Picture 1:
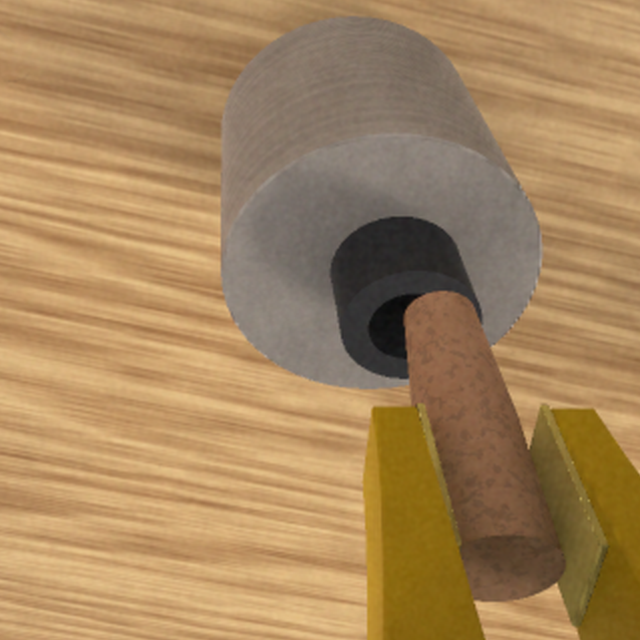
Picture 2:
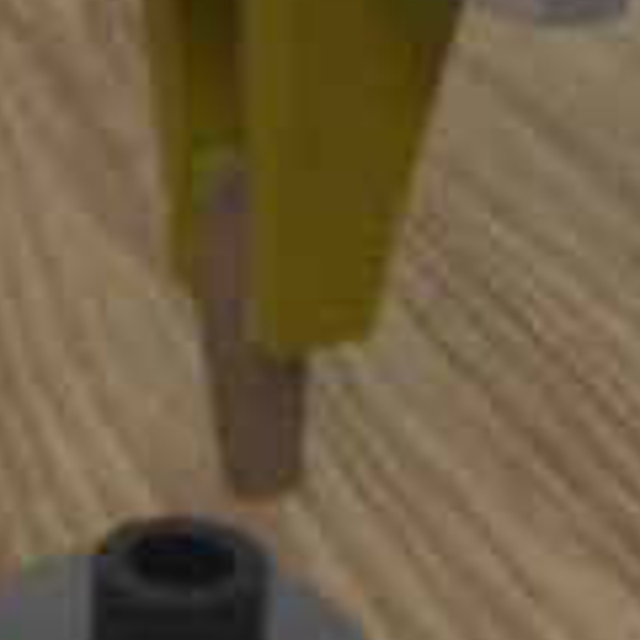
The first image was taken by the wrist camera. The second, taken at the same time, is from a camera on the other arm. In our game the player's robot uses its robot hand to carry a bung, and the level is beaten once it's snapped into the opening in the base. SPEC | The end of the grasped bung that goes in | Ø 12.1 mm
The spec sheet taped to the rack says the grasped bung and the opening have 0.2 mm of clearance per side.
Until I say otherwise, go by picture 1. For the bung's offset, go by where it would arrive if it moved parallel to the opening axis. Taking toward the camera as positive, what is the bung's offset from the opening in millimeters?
8.8 mm

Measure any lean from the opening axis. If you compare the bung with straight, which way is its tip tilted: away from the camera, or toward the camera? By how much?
Toward the camera, 5 degrees

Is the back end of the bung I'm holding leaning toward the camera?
No.

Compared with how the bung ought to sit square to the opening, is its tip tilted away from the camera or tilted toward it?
Toward it

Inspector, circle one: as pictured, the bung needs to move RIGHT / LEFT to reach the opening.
Left

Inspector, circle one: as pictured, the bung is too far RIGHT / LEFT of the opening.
Right

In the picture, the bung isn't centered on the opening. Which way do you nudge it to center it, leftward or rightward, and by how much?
Leftward, 4.2 mm

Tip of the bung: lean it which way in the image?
Left

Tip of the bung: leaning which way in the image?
Right
